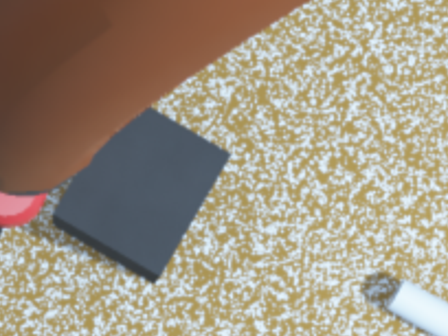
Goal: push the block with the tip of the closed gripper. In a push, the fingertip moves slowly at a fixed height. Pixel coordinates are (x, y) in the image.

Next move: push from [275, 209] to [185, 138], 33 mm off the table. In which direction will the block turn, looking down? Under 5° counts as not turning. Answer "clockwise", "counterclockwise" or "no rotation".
counterclockwise
